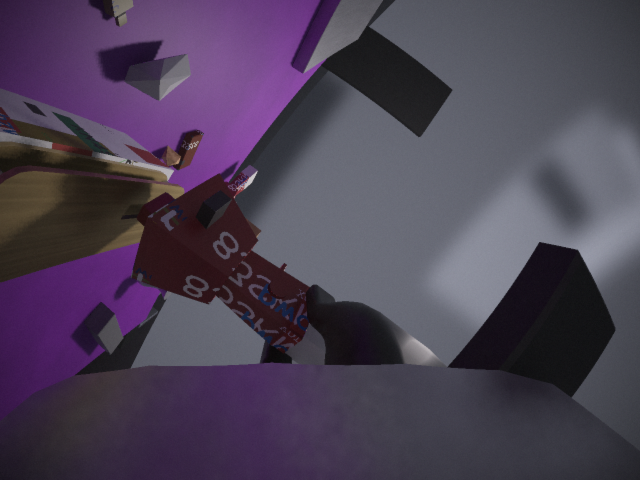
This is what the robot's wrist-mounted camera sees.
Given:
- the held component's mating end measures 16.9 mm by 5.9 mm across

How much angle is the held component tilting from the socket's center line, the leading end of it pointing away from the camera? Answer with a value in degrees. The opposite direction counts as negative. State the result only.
-1.5
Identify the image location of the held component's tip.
(153, 203)
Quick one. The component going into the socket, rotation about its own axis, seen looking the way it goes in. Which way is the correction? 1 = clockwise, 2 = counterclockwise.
1
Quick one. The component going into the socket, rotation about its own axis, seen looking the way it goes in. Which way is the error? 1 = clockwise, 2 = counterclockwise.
2
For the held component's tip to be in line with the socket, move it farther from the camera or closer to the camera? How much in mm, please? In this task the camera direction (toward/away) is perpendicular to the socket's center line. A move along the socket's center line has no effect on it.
Farther, 1 mm
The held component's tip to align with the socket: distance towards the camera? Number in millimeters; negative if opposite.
-1
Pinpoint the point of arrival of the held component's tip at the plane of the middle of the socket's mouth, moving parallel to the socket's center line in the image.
(145, 197)
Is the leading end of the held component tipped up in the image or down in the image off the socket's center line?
Up
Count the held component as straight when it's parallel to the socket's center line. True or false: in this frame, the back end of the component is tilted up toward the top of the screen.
False
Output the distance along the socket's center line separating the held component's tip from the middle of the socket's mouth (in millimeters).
4 mm
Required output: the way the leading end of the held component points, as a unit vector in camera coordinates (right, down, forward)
[-0.77, -0.62, -0.13]
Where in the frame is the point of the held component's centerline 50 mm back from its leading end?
(260, 292)
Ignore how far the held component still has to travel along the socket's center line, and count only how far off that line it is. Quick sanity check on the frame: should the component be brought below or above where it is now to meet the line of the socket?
Below
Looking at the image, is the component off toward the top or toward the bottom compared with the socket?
It's off toward the top of the image.
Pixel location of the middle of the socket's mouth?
(136, 211)
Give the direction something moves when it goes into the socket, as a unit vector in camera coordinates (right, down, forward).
[-0.81, -0.58, -0.12]
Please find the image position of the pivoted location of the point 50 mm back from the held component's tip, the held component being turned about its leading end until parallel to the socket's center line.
(265, 287)
